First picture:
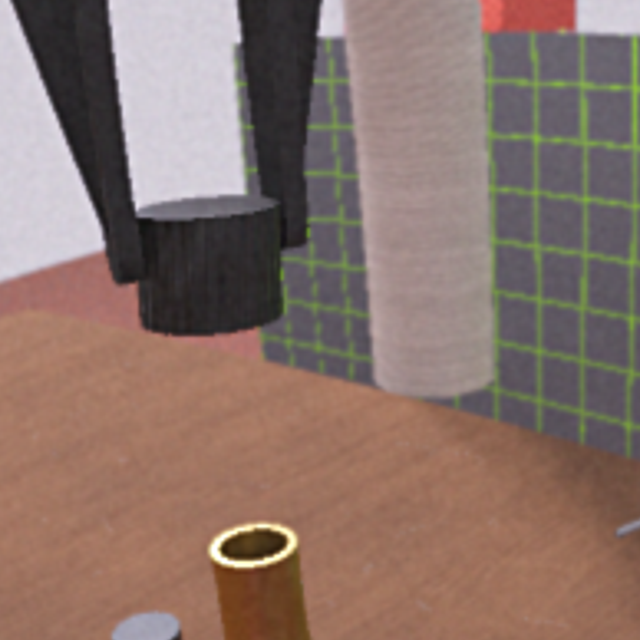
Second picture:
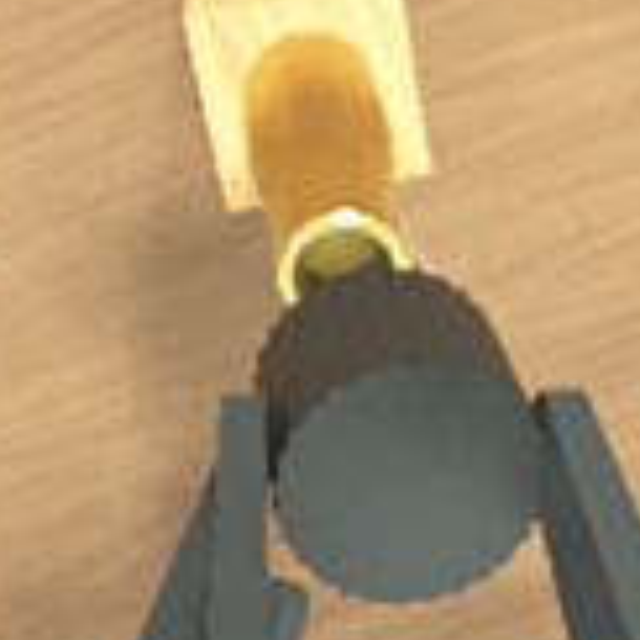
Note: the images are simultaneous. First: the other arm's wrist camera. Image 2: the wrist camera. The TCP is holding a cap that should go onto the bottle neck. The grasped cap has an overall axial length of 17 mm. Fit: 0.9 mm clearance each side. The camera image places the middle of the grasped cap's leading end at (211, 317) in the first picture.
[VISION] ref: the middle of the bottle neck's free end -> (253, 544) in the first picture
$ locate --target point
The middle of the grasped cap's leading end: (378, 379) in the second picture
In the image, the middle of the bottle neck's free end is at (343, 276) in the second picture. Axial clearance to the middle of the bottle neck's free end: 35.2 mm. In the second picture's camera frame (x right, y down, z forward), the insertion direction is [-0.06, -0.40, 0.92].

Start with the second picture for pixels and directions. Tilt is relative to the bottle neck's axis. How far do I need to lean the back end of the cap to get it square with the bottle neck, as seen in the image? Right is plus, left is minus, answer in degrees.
-3°
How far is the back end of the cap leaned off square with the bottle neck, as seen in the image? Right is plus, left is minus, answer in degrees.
3°
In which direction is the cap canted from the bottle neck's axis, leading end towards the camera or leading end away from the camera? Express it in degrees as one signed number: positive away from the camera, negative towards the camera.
-1
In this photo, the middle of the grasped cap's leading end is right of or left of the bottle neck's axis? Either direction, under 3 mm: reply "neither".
neither
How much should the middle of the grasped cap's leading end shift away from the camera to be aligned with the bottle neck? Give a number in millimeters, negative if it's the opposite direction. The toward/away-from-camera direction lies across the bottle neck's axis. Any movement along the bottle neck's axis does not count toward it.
7.1
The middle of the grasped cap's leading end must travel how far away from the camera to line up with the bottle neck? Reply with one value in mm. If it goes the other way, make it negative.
7.1
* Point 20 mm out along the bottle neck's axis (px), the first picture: (237, 425)
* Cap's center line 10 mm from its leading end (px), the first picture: (207, 251)
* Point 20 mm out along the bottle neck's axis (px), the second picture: (361, 368)
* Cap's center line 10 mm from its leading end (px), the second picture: (398, 440)
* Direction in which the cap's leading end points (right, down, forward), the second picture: [-0.12, -0.40, 0.91]
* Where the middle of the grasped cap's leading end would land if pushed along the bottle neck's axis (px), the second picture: (344, 213)
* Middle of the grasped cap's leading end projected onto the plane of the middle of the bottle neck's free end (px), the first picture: (239, 526)
